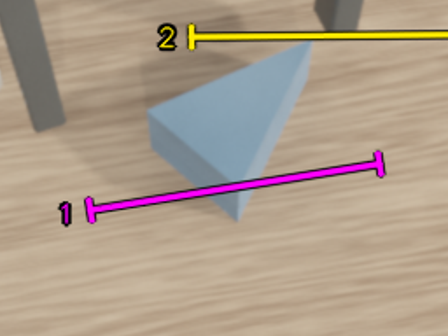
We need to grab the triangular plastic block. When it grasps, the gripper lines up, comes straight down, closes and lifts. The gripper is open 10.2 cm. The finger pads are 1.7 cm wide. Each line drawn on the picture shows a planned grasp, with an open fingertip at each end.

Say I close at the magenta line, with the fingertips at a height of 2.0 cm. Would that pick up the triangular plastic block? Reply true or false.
false
